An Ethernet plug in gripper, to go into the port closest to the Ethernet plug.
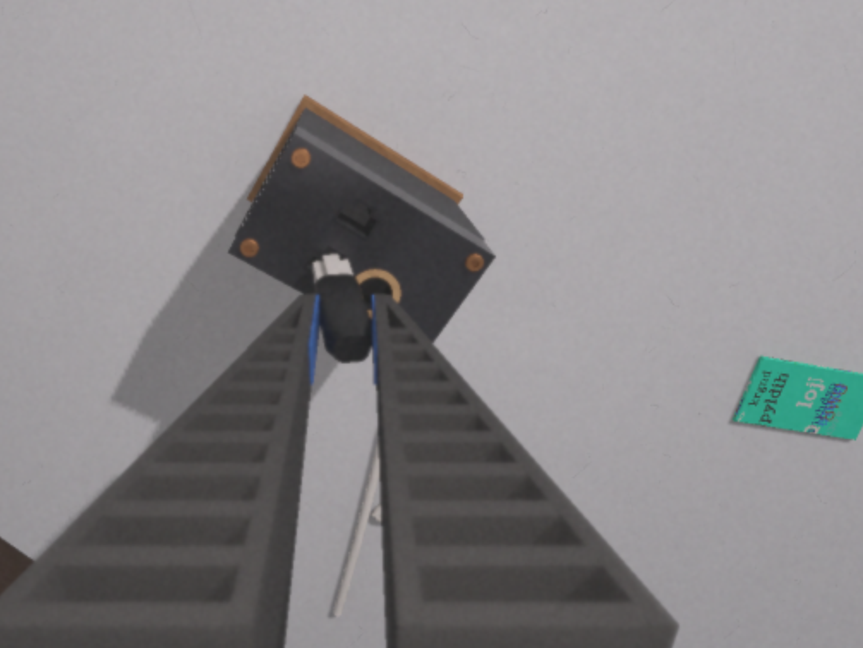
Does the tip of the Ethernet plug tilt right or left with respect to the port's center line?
left
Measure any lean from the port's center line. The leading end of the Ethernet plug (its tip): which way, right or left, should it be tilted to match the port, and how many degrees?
Right, 8°
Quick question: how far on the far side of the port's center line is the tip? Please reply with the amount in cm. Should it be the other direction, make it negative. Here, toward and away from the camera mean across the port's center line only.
-0.04
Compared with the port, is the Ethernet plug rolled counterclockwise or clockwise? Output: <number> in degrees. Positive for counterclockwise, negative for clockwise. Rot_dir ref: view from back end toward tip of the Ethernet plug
+32
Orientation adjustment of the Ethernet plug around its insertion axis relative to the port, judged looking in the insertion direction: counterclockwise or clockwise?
clockwise
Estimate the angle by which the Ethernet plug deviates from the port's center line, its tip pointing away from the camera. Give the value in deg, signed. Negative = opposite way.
-8
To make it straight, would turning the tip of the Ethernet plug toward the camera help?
No
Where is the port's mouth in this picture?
(327, 267)
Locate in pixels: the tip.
(330, 269)
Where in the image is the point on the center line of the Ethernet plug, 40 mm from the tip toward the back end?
(348, 334)
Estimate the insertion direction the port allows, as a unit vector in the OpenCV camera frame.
[-0.04, -0.38, 0.92]
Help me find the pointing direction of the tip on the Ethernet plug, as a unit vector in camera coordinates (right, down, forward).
[-0.16, -0.50, 0.85]
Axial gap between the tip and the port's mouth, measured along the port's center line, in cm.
0.32 cm
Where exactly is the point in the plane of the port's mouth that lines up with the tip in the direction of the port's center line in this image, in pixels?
(330, 266)
